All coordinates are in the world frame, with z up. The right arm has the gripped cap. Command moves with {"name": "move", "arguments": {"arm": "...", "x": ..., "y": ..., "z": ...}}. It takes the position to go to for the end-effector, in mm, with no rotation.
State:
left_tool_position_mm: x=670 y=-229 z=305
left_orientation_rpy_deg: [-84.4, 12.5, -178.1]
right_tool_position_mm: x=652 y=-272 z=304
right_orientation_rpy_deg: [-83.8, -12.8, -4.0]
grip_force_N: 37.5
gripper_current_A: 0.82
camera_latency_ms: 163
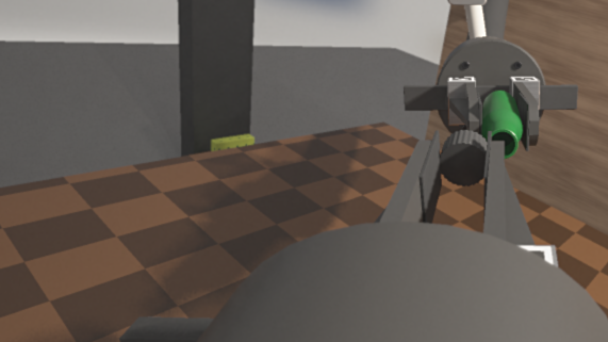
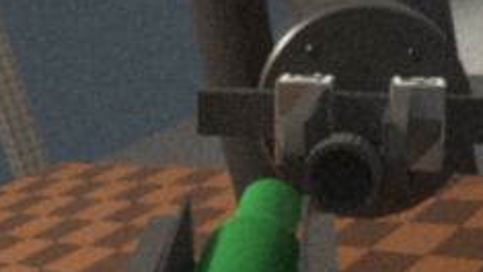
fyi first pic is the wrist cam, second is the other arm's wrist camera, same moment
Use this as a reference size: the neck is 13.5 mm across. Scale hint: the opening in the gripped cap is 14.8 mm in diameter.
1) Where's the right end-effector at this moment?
x=652 y=-272 z=304
